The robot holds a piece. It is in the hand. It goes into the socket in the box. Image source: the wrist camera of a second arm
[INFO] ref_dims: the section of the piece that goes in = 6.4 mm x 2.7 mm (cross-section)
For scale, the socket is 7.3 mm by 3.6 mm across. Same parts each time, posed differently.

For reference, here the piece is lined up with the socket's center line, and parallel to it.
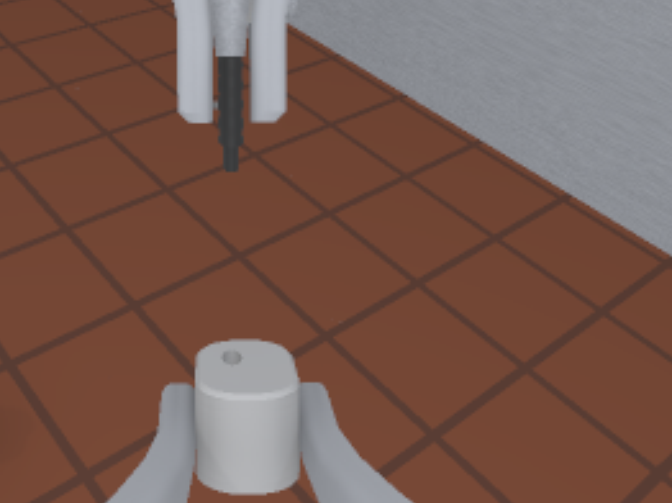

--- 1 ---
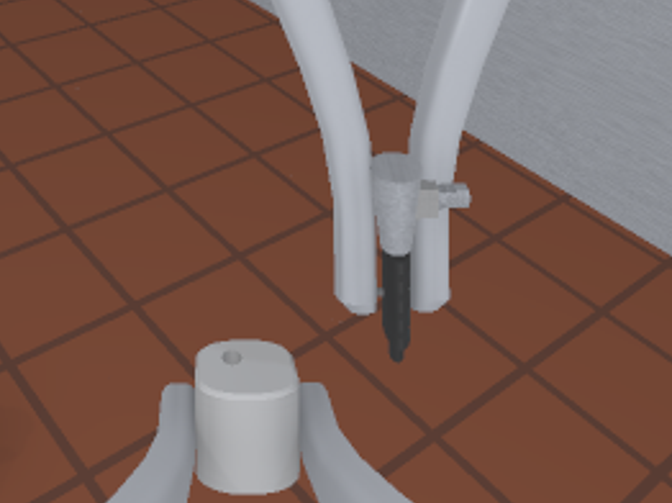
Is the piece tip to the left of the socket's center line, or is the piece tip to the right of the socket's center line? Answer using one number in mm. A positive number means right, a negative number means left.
29
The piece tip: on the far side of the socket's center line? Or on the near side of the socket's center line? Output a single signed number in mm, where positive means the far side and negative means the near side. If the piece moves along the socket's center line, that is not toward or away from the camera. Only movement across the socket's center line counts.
-1
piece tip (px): [396, 352]
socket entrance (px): [232, 357]
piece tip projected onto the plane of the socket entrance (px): [396, 366]

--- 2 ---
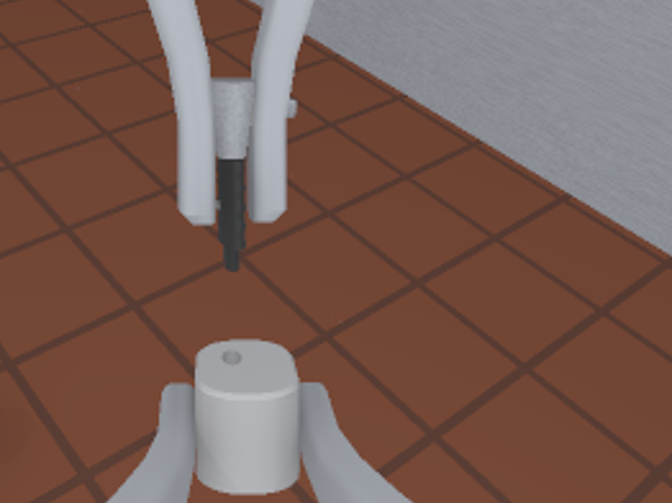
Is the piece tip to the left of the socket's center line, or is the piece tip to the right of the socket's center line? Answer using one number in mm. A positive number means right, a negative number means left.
0
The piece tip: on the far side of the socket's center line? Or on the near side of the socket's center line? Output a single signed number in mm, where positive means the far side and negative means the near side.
3
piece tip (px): [231, 267]
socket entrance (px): [232, 357]
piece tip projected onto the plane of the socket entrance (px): [232, 350]

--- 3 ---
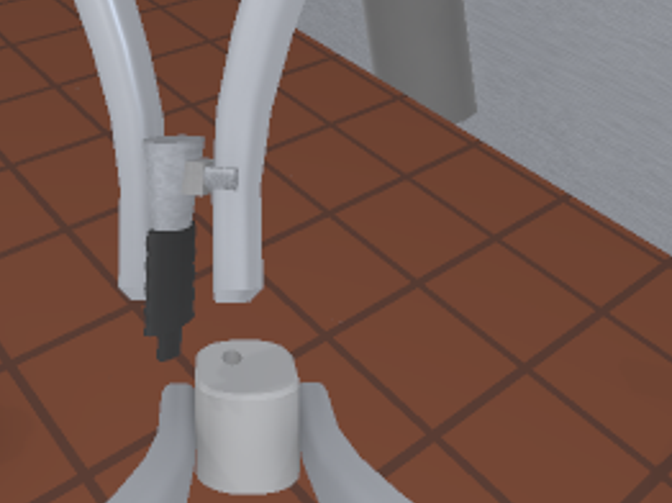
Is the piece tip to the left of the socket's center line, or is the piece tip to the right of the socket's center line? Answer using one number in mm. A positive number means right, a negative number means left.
-11
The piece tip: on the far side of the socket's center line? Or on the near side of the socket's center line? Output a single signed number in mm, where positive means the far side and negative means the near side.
-19
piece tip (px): [169, 355]
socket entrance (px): [232, 357]
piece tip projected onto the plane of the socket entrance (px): [169, 401]

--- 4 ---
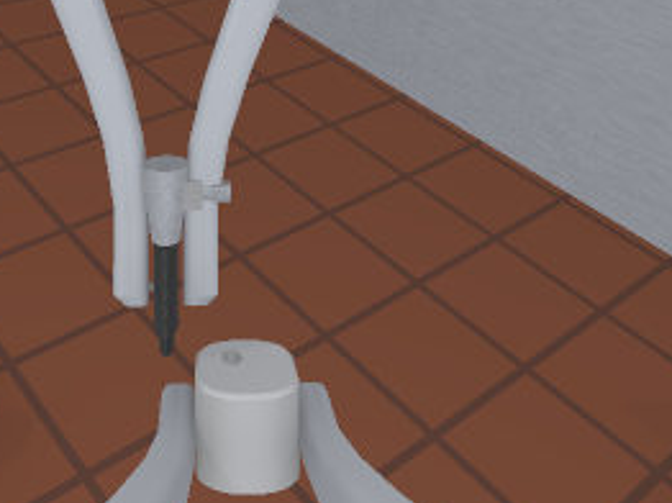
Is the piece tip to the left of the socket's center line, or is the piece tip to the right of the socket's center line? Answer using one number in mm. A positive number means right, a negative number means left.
-12
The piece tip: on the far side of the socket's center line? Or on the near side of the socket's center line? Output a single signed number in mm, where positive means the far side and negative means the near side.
3
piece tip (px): [166, 349]
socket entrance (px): [232, 357]
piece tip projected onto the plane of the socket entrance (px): [166, 351]

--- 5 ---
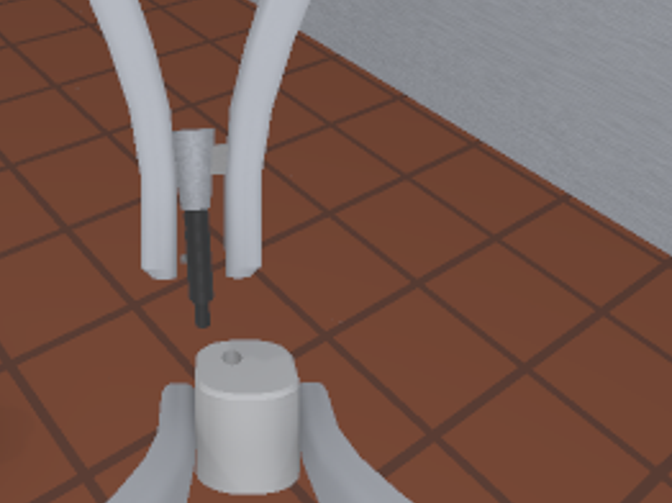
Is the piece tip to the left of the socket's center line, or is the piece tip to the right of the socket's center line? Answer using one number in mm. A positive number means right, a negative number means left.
-5
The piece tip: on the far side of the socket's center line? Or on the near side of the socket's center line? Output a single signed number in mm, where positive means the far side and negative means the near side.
-2
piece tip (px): [202, 324]
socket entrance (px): [232, 357]
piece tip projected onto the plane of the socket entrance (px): [203, 361]

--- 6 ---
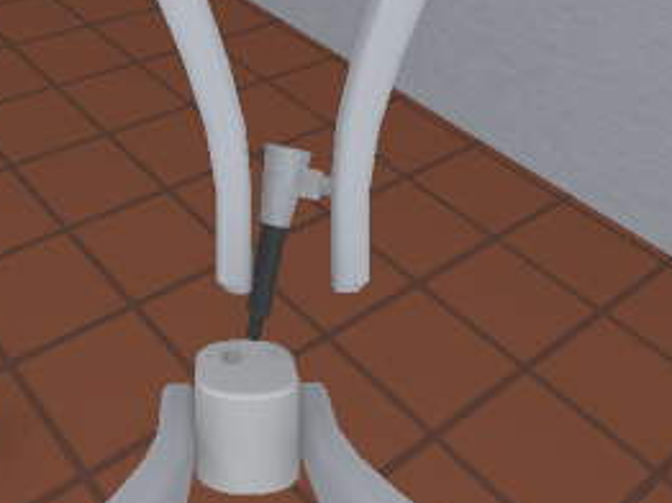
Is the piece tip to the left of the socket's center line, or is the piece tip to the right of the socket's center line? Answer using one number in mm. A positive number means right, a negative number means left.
4
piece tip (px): [252, 337]
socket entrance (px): [232, 357]
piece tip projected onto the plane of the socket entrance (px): [253, 357]

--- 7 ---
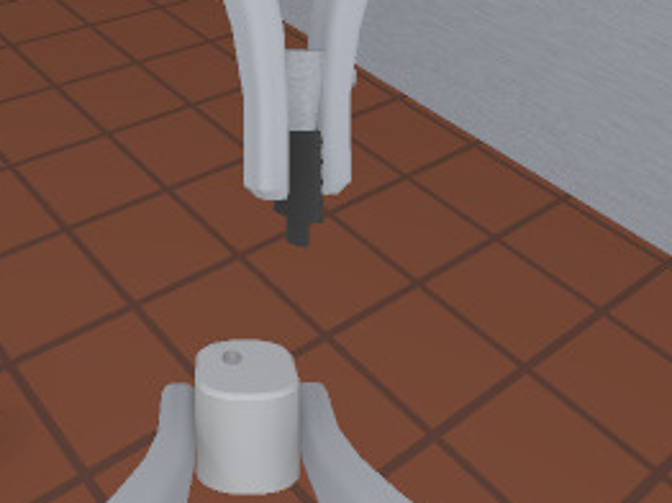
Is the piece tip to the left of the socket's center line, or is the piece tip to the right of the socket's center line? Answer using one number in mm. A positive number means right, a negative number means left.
12
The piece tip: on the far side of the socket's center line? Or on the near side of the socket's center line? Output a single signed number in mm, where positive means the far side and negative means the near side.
-1
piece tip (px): [297, 243]
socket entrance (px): [232, 357]
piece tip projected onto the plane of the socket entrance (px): [298, 360]
